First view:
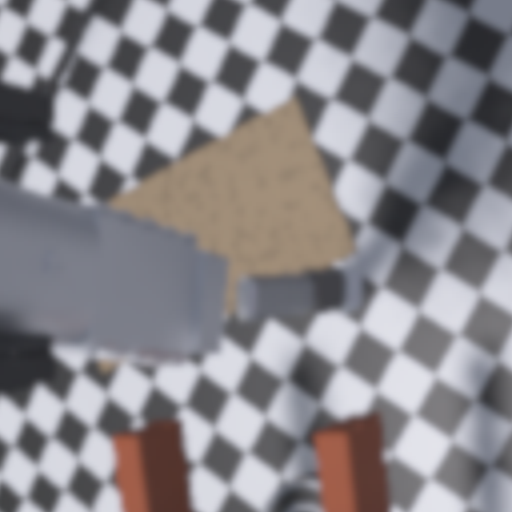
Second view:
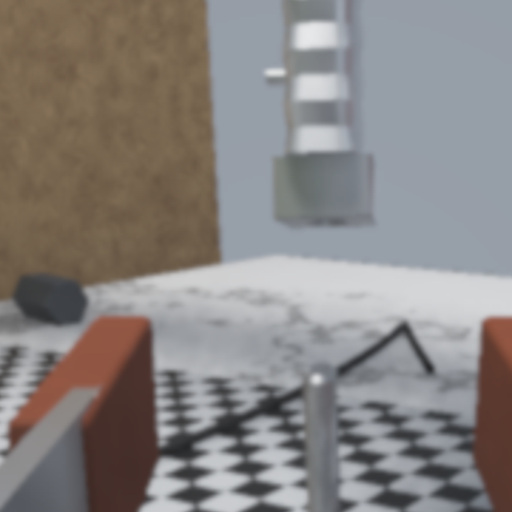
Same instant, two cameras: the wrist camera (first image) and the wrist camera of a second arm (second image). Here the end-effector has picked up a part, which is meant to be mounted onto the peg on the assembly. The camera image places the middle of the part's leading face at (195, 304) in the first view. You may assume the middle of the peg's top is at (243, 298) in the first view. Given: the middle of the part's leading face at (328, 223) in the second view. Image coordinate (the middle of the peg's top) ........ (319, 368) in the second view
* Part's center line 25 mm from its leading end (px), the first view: (124, 287)
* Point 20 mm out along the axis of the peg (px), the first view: (195, 303)
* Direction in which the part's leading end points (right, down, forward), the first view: [0.45, 0.17, 0.87]
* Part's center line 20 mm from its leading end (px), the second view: (326, 90)
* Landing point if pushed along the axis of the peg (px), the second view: (332, 368)
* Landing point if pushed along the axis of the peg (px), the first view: (251, 299)
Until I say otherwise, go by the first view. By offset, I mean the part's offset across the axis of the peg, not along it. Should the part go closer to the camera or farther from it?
Farther
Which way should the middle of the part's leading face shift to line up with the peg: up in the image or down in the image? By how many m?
Up, 0.0003 m
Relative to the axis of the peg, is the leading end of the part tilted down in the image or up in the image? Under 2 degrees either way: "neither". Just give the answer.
Down
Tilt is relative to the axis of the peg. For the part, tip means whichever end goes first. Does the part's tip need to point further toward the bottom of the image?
No
